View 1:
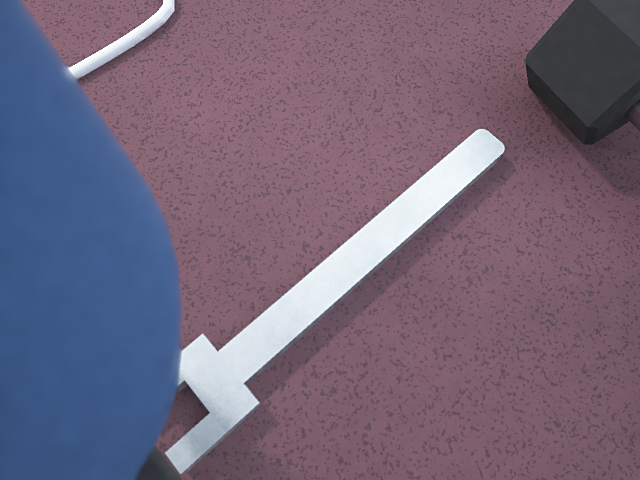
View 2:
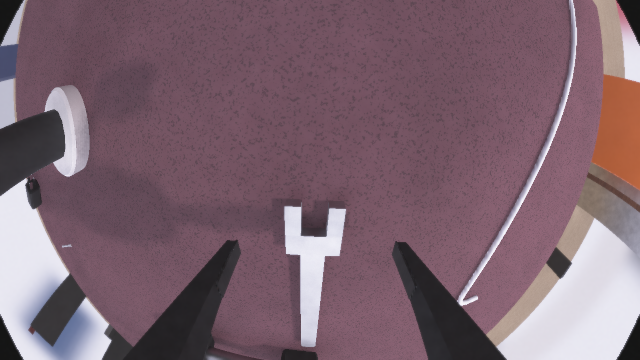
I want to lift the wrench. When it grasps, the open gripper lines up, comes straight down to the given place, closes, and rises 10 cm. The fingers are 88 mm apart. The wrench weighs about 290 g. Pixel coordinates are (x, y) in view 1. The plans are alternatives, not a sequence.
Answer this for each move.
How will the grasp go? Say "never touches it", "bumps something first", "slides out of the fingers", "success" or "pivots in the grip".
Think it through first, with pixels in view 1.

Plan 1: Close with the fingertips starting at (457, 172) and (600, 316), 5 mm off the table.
Way in: a finger hits the wrench at (450, 171).
Answer: bumps something first

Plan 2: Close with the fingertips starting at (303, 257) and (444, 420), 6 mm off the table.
Way in: clear.
The fingers overlap it by 3 mm from their tips.
Width at the pads: 16 mm
Once gripped, the pads press on it head-on.
Weight: about 290 g
Center of mass: (326, 286), 0 mm horizontally from the middle of where it's gripped
The pads can hold that.
Answer: success

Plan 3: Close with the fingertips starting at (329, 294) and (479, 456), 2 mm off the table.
Way in: a finger hits the wrench at (319, 295).
Answer: bumps something first
